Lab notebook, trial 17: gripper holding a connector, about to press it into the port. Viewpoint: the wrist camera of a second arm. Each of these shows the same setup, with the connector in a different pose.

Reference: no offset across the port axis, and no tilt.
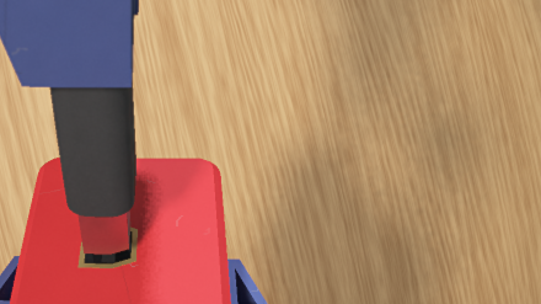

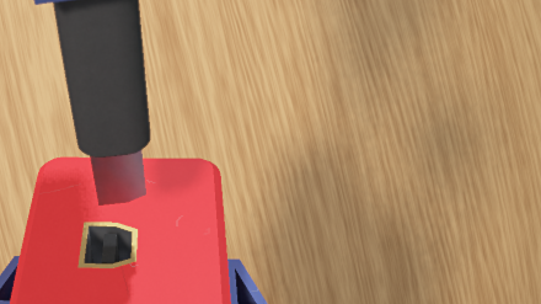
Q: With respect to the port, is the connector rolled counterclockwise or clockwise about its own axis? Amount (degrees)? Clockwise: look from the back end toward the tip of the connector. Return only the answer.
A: counterclockwise, 7°
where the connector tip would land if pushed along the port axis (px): (125, 243)

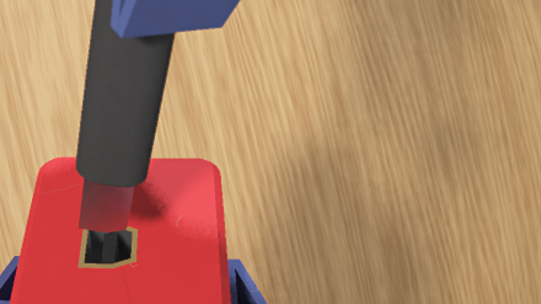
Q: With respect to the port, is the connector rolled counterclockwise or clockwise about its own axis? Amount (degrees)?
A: 0°
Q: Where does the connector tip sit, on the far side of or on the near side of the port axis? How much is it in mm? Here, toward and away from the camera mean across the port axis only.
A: near side, 1.9 mm
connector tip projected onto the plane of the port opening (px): (108, 253)

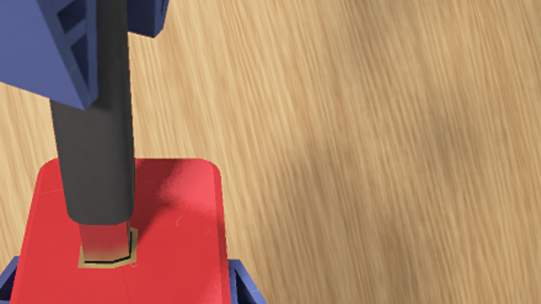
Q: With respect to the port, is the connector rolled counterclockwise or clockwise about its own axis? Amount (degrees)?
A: 0°
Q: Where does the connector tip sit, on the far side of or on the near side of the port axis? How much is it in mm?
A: far side, 0.1 mm
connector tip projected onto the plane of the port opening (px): (108, 244)

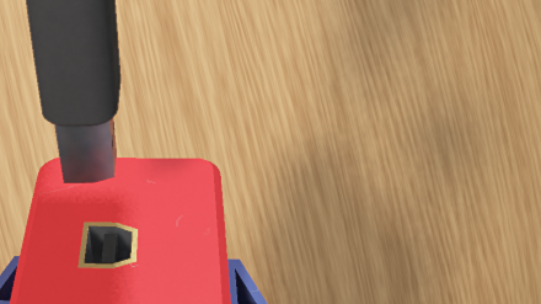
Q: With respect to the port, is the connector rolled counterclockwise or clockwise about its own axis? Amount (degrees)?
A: counterclockwise, 1°
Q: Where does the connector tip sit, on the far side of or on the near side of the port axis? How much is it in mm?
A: near side, 0.8 mm
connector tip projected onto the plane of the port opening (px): (101, 249)

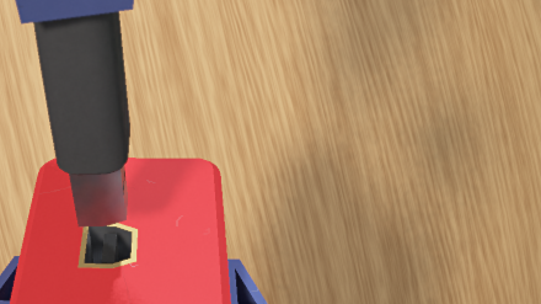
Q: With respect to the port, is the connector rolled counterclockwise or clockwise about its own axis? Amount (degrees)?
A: counterclockwise, 1°
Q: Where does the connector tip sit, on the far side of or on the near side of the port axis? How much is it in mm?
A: near side, 1.4 mm
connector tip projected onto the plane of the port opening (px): (108, 251)

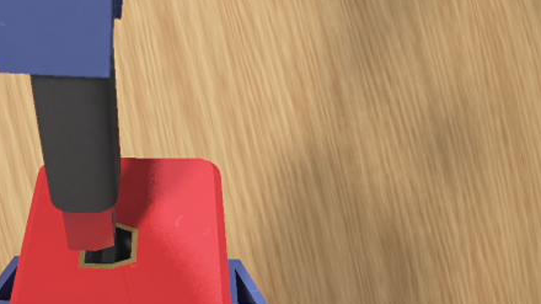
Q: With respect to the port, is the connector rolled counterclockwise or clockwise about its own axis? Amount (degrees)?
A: 0°
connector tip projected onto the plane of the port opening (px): (94, 245)

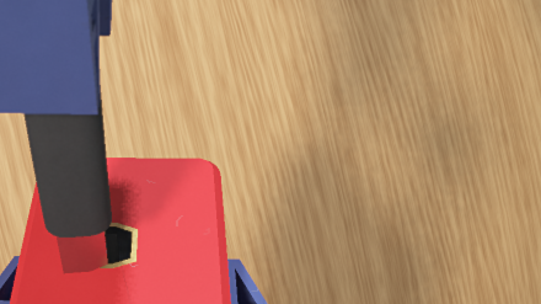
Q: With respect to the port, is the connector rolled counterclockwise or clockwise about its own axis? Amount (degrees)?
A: counterclockwise, 8°
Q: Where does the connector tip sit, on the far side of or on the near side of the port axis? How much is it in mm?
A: near side, 1.5 mm
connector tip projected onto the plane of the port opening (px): (85, 254)
